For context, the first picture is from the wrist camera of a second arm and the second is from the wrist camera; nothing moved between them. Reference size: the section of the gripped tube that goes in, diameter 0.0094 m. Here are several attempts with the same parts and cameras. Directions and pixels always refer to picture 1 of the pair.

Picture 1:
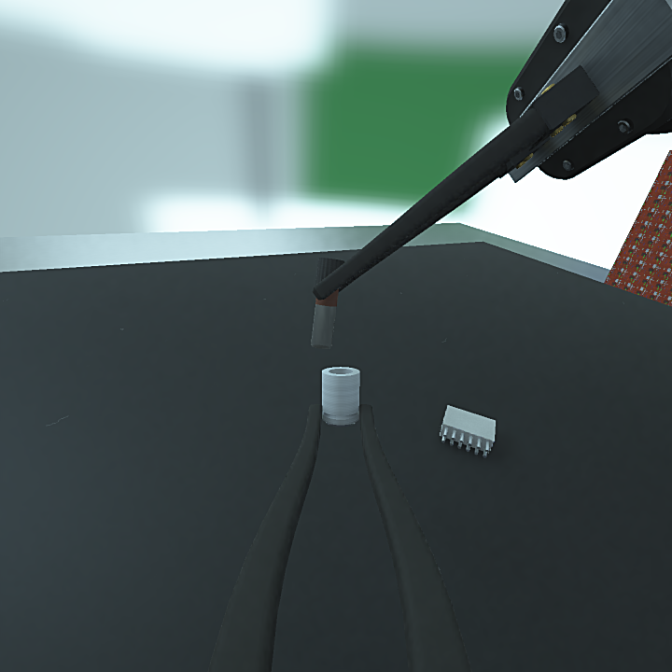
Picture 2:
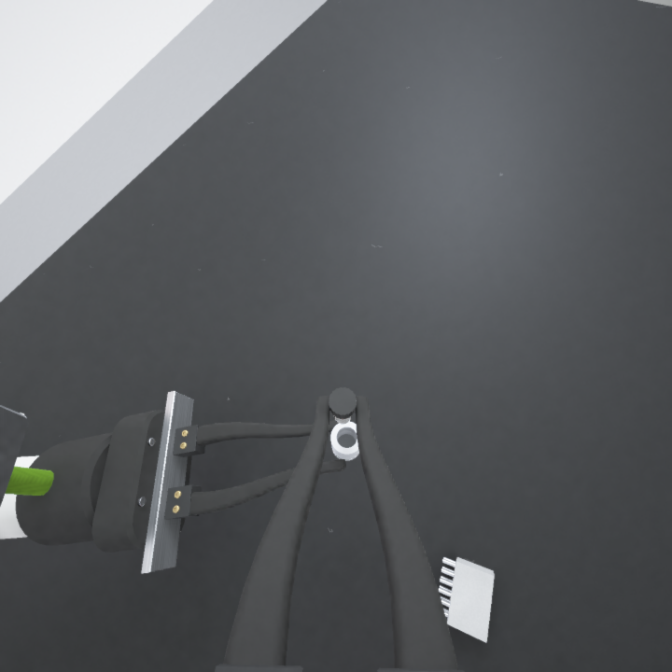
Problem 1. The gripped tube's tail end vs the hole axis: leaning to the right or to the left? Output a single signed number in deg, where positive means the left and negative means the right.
-7
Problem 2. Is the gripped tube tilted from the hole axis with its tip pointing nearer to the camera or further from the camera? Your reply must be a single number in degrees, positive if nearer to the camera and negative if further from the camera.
-1
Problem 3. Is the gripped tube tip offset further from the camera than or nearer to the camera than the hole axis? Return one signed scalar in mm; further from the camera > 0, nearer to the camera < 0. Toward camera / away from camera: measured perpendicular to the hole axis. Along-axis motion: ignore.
-1

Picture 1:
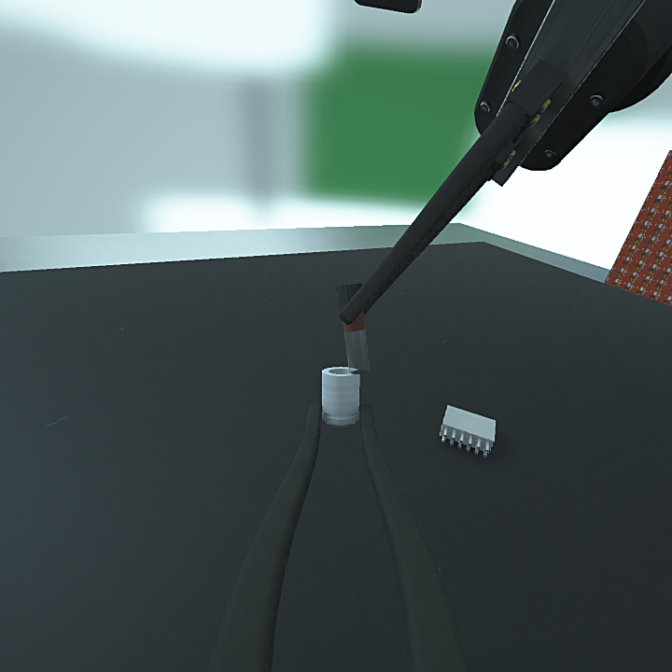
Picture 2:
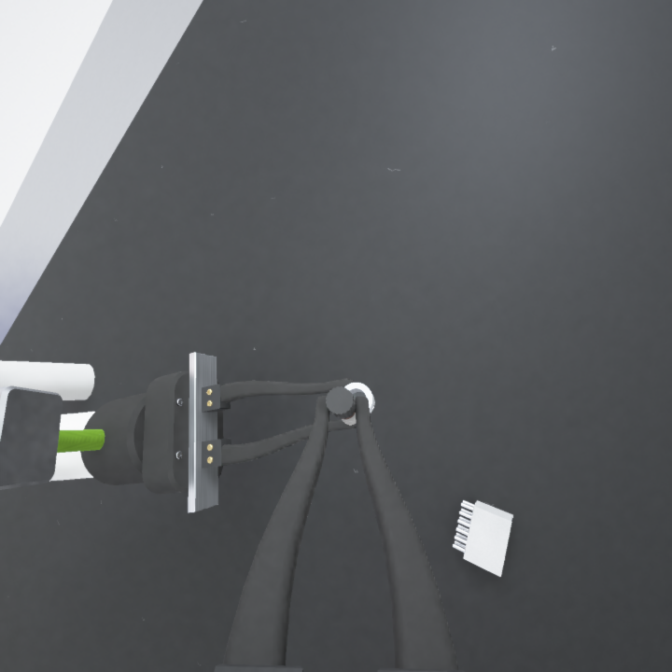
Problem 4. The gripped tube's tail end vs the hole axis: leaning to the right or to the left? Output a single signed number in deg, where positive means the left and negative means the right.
+7
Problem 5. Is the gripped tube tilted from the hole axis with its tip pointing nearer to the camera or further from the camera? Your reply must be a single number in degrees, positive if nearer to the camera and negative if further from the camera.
+1
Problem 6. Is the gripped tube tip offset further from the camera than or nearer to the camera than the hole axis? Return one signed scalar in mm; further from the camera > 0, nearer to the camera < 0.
-4

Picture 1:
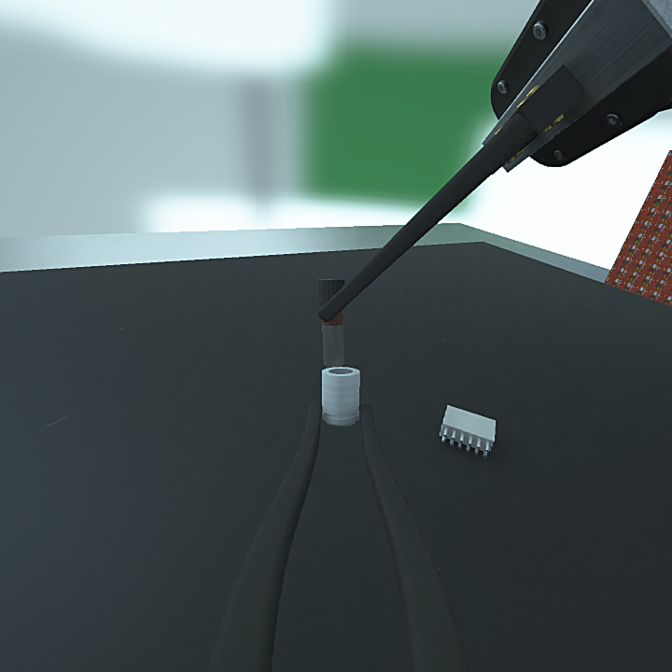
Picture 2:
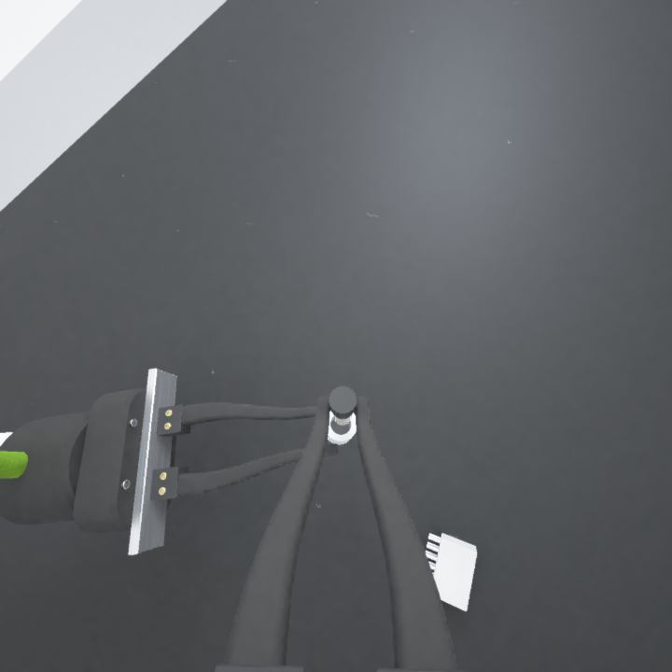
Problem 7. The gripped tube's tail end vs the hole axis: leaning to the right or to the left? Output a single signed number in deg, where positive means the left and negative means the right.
+1
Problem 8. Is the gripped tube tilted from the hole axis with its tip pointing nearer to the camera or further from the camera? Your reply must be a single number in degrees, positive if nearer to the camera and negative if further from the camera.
-3
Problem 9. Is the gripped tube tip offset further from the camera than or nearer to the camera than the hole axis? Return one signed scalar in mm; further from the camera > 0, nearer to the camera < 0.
+1

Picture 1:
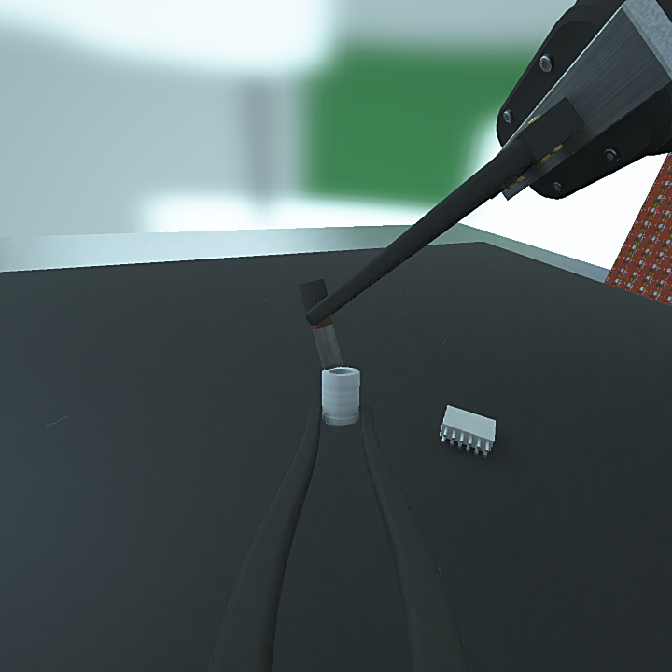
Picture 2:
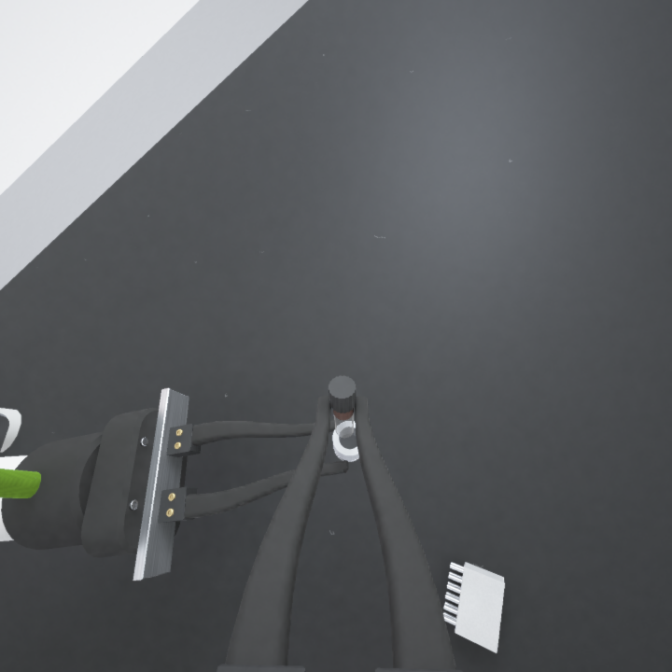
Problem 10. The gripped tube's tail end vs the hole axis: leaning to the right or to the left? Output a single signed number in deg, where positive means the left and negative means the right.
+14
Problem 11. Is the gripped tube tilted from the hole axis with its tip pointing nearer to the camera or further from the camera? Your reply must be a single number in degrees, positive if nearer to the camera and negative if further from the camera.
0
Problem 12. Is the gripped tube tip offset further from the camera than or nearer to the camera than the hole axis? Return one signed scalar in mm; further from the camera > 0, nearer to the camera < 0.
-2
